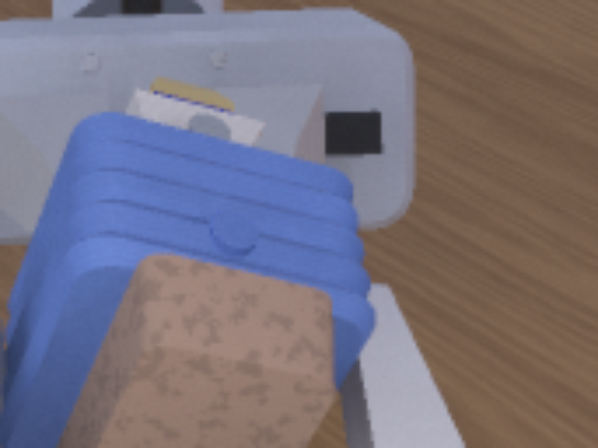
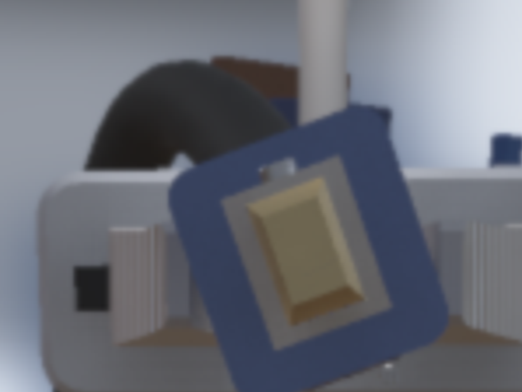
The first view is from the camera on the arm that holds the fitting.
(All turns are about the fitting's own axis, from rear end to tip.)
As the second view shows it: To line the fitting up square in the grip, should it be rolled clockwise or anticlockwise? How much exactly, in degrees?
20° clockwise

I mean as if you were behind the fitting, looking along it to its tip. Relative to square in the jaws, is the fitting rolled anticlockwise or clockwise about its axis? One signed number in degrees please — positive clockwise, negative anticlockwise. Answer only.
20

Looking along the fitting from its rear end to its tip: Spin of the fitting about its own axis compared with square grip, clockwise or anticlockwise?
Clockwise

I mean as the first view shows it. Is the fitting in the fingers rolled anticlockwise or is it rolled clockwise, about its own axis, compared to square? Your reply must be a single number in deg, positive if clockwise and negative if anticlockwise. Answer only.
20
